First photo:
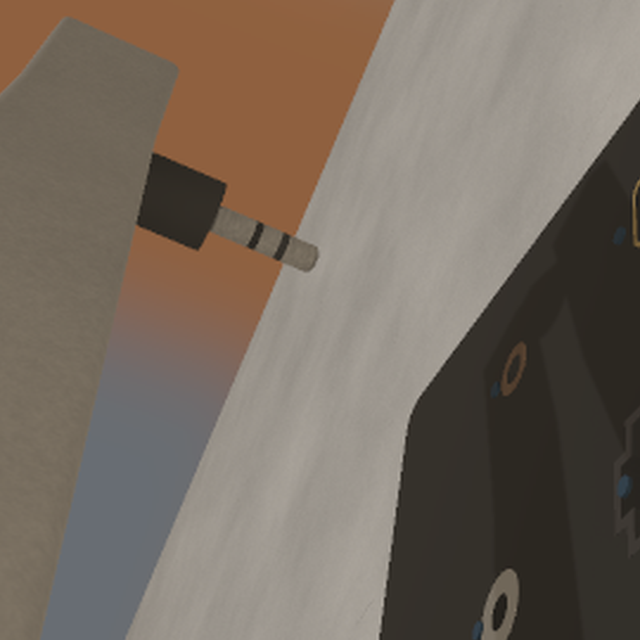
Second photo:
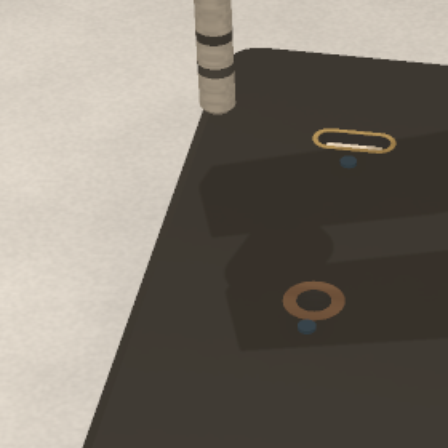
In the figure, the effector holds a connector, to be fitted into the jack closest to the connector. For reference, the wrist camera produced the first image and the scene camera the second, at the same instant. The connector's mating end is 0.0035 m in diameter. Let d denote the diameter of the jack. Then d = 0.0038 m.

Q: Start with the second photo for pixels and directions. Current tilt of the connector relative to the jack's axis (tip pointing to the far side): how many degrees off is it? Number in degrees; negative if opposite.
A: -3

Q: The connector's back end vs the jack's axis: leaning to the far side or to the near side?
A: far side

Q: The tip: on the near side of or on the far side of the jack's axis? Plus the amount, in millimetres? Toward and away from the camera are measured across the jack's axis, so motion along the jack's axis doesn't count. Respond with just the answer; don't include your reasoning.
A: 2.1 mm to the near side

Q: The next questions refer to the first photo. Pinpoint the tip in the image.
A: (315, 261)

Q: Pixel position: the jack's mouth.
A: (514, 369)

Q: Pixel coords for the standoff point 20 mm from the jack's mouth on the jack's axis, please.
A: (361, 312)

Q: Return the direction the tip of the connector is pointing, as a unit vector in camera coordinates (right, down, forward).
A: [0.90, 0.40, 0.17]

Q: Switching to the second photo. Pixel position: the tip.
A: (217, 108)

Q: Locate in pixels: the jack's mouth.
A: (313, 300)

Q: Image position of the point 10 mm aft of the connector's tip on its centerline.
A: (213, 15)

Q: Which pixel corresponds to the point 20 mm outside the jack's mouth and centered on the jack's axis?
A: (312, 145)

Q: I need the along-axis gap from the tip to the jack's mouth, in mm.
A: 26.0

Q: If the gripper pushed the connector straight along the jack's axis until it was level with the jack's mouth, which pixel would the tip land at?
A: (227, 315)

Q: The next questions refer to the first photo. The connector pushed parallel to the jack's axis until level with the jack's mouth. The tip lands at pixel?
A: (503, 331)
